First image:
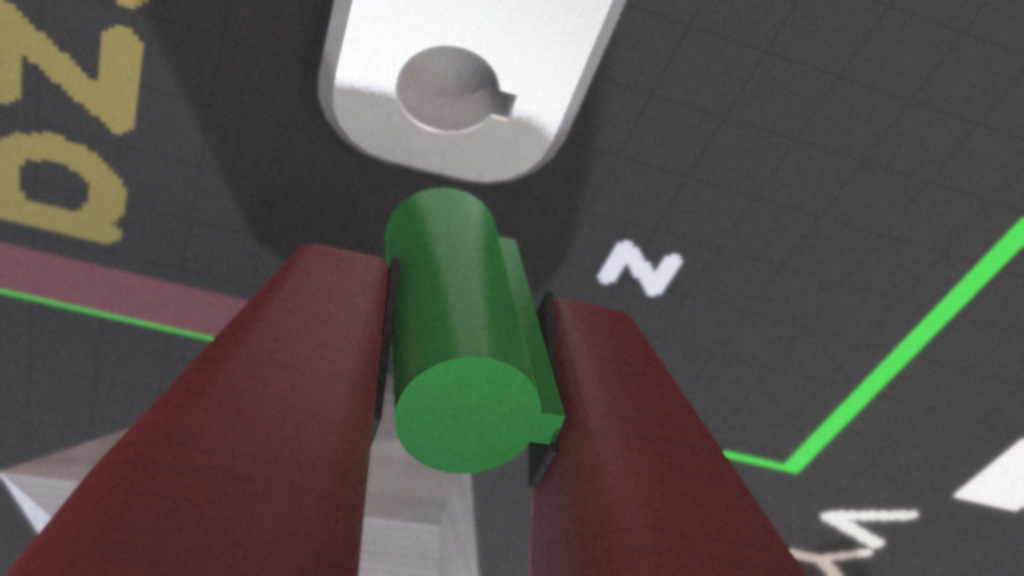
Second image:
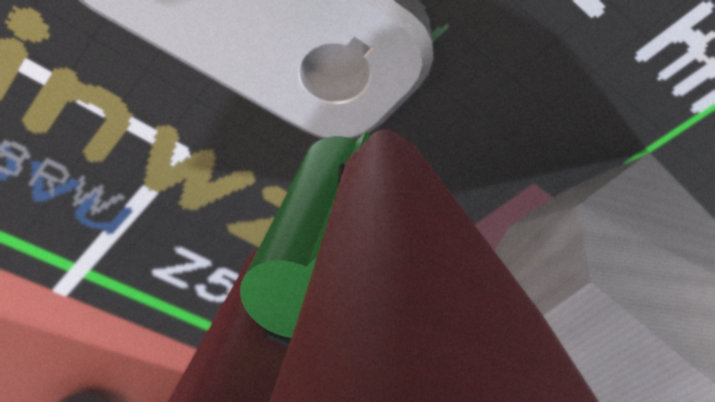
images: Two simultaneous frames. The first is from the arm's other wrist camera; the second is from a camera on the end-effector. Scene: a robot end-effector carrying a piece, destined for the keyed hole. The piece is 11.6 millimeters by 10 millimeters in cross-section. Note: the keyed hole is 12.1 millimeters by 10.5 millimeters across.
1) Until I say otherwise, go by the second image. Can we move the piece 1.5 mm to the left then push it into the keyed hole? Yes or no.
No. Tilt the piece's rear end 11 degrees to the right and 12 degrees away from the viewer, pivoting on its tip. Then make that move, and guide it straight in.
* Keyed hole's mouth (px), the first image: [448, 91]
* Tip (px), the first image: [441, 238]
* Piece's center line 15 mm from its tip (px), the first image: [455, 330]
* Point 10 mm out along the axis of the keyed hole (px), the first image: [443, 150]
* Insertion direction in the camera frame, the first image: [0.00, -0.71, 0.70]
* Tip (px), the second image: [341, 170]
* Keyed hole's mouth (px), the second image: [334, 74]
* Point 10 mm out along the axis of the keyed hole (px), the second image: [332, 116]
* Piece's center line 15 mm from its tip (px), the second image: [314, 237]
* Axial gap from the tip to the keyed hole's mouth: 20.8 mm
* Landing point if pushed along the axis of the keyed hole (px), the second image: [344, 75]
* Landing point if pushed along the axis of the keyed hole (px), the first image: [451, 103]
